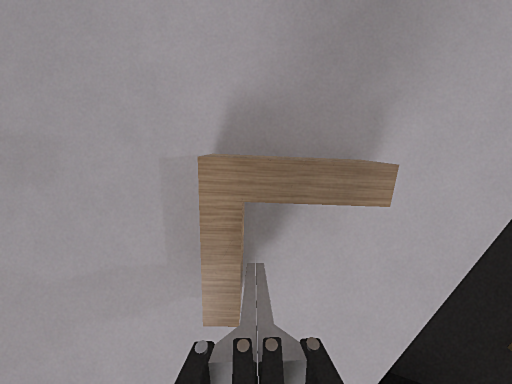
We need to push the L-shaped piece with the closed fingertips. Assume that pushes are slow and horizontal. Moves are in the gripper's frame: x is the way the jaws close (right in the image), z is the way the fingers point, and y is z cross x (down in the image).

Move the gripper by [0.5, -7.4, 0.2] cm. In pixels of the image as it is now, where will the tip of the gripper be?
[263, 158]

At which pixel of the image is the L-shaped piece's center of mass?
[260, 212]

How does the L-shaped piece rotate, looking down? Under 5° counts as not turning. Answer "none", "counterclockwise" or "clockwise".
none
